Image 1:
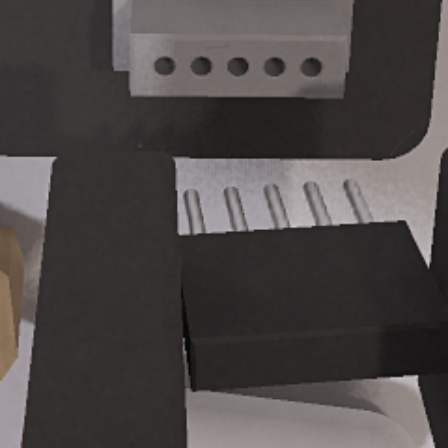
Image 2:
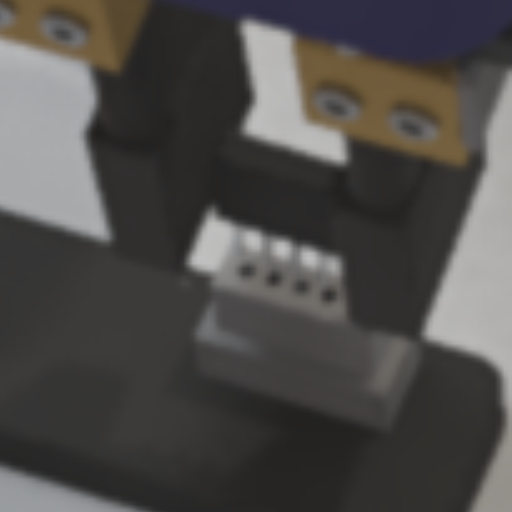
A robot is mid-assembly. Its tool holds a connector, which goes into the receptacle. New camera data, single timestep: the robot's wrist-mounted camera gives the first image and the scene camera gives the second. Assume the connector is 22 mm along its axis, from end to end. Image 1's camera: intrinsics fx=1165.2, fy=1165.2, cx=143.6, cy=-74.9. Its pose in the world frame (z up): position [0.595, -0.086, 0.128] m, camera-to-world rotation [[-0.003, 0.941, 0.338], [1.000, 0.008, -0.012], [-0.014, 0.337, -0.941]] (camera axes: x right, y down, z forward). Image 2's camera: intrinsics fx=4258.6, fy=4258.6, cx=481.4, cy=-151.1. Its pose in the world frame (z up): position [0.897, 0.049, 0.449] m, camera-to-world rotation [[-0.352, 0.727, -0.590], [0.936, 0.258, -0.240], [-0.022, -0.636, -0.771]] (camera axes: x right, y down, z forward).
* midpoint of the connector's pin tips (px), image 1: (270, 190)
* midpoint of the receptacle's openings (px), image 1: (238, 67)
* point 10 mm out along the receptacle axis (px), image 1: (245, 119)
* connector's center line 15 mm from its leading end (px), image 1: (304, 299)
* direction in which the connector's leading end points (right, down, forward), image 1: [-0.07, -0.33, 0.94]
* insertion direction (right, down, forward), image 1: [0.01, -0.34, 0.94]
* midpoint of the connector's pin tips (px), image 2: (294, 271)
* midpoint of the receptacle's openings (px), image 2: (301, 286)
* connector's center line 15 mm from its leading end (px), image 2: (297, 198)
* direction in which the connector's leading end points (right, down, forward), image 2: [-0.06, 0.62, 0.78]
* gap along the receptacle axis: 12 mm
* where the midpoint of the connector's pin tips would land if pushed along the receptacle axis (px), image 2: (300, 329)
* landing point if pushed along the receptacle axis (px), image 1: (259, 120)
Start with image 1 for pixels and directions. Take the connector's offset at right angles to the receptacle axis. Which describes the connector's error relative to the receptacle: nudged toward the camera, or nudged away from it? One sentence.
It's nudged away from the camera.
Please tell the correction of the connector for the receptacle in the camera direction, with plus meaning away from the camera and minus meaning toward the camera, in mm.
-6 mm
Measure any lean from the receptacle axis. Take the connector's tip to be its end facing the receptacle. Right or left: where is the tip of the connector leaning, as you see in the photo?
left
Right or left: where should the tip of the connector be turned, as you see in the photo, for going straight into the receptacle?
right
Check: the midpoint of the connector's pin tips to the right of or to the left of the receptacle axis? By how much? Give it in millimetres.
1 mm right
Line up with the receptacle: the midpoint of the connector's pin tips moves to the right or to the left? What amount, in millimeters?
1 mm left
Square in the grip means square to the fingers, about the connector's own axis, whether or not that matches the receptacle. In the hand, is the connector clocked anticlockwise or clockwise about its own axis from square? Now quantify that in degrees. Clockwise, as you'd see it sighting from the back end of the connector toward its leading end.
0 deg
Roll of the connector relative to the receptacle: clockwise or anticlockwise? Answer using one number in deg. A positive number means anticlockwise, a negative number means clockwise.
2
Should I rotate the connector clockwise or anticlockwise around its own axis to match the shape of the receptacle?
clockwise
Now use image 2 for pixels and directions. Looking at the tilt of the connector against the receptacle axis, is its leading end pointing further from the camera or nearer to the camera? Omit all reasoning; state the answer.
further
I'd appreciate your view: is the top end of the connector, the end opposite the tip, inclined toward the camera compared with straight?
Yes
